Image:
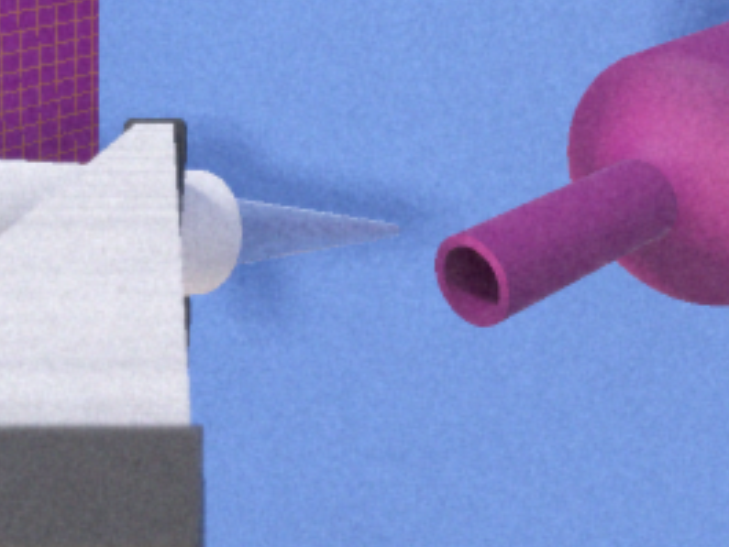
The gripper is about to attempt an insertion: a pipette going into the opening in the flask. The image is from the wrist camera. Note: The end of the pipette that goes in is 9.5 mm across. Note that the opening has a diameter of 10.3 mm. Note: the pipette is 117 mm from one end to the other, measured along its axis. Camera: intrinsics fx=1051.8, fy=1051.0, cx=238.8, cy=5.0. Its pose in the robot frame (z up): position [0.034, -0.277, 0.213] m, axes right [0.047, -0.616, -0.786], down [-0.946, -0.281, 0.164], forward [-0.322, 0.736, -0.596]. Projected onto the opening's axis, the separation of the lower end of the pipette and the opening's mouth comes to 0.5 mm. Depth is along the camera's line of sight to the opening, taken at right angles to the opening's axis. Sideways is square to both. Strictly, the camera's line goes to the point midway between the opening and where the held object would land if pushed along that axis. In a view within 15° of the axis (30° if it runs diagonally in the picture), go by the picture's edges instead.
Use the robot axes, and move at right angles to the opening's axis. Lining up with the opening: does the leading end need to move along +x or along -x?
-x

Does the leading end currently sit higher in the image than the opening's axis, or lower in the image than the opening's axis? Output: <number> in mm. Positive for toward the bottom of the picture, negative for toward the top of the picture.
-11

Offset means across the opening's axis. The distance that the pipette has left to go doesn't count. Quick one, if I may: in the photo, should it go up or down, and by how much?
Down, 11 mm

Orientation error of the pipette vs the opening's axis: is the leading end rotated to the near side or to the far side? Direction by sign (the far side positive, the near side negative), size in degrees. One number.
+17.5

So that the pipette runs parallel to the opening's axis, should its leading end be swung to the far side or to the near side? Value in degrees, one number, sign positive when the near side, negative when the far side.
+17.5

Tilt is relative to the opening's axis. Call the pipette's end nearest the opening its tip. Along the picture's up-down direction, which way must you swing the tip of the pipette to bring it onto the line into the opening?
Upward

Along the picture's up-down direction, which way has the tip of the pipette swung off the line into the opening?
Downward

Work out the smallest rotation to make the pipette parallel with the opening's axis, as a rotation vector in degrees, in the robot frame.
[-5, -20, 0]

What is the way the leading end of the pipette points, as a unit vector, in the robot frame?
[-0.34, 0.08, -0.94]

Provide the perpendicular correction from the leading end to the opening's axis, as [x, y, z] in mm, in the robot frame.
[-1.2, -14.7, 0.0]

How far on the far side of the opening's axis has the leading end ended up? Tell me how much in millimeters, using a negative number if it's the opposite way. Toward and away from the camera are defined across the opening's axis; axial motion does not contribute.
+10

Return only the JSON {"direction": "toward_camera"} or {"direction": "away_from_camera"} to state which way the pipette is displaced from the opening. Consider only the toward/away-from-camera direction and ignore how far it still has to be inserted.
{"direction": "away_from_camera"}

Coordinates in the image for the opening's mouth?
(470, 280)

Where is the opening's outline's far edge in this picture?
(448, 289)

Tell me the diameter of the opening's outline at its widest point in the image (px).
75 px

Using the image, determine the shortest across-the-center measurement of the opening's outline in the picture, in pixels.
49 px

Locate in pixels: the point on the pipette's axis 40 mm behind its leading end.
(217, 231)

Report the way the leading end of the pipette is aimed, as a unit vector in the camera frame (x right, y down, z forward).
[0.67, 0.15, 0.73]

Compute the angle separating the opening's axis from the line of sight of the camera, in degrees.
46.6 deg

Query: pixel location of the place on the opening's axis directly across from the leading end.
(468, 281)

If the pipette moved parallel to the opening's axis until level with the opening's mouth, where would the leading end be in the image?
(397, 229)
